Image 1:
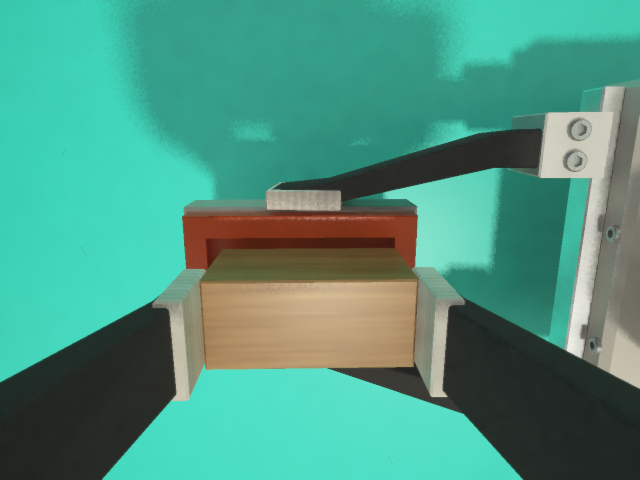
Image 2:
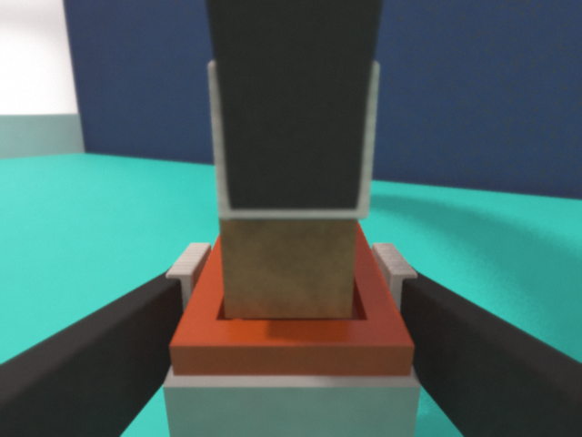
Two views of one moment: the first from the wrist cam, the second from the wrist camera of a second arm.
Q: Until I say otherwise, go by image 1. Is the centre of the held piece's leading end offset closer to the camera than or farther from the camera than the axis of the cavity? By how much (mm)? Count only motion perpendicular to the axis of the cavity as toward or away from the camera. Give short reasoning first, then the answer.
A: Image 1: leading end at (309, 284), cavity at (301, 282)
Image 2: leading end at (288, 257), cavity at (291, 253)
Let g be the gap along the axis, d the offset away from image 1's camera, and s the offset to the right in image 1
s ≈ 2.5 mm
In image 1 it looks 0.5 mm out along the axis: 0.33 g + 0.94 d - 0.03 s = 0.5
In image 2 it looks -1.0 mm out along the axis: 0.9 g + 0.01 d - 0.43 s = -1.0
Solving: g = 0.1 mm, d = 0.6 mm
Answer: 0.6 mm farther
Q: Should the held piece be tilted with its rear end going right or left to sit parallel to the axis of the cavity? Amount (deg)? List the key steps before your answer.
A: Leading end at (309, 284)
20 mm back along its center line: (309, 310)
If it were straight, that would be at (309, 310)
The difference has a component of 0.0 px left
At about 3.84 px/mm, that's 0.0 / 3.84 = 0.0 mm
Its rear end leans asin(0.0 / 20) = 0° that way
Answer: 0°
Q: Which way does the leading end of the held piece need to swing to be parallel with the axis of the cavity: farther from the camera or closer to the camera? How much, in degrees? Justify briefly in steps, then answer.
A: If it were straight, the held piece would be seen about 20° from end-on
It's seen about 20° from end-on
Its rear end leans 20 - 20 = 0°
Answer: 0°
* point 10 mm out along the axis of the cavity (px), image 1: (300, 294)
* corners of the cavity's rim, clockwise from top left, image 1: (205, 238), (395, 237), (391, 323), (211, 325)
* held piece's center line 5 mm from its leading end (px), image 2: (288, 238)
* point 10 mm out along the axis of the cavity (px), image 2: (291, 216)
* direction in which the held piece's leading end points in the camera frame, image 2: [0.00, 0.94, 0.35]
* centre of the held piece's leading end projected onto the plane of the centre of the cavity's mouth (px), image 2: (288, 258)
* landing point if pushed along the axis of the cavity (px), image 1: (309, 284)
